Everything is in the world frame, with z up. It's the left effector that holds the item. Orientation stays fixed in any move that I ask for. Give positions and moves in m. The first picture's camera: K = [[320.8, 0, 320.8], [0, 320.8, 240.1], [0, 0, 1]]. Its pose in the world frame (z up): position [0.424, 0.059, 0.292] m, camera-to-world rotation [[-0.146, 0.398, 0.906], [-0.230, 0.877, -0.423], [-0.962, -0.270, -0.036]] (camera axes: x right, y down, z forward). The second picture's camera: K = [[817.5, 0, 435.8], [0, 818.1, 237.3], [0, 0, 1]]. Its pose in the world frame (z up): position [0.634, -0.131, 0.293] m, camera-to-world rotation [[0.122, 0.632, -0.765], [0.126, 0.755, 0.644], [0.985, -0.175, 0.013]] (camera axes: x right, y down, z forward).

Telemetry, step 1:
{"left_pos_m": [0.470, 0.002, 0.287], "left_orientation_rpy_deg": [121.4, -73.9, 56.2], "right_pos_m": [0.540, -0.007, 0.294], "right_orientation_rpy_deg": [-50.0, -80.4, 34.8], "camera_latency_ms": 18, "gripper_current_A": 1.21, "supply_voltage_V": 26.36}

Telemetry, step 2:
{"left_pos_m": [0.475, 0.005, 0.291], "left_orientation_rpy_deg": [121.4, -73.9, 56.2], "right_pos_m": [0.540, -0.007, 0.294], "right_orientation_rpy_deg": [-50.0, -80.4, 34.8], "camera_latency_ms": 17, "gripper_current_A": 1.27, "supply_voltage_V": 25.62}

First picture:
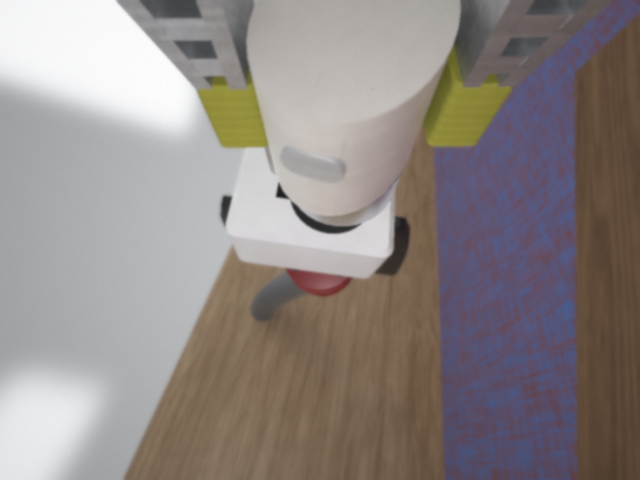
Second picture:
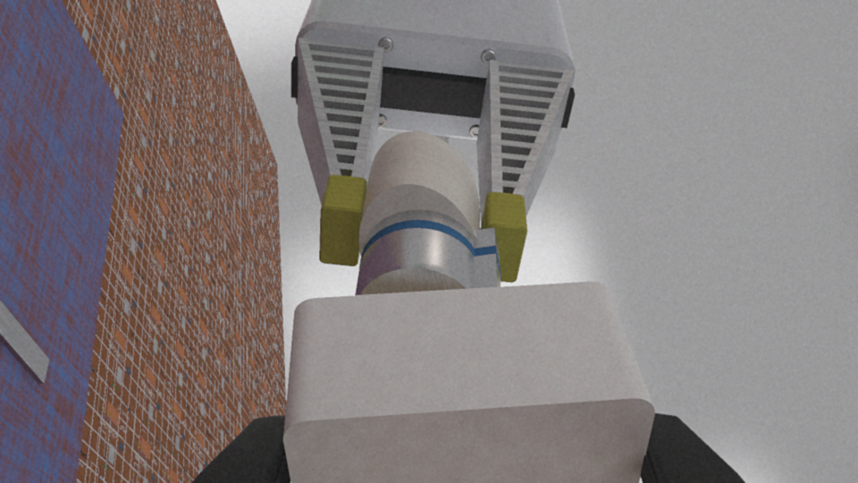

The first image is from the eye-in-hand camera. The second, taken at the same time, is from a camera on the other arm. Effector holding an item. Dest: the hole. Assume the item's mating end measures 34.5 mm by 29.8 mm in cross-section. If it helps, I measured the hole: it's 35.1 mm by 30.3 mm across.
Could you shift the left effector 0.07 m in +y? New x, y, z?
[0.475, 0.075, 0.291]
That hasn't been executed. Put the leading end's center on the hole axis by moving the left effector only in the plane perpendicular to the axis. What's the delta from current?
[0.000, -0.009, 0.002]
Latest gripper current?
1.27 A
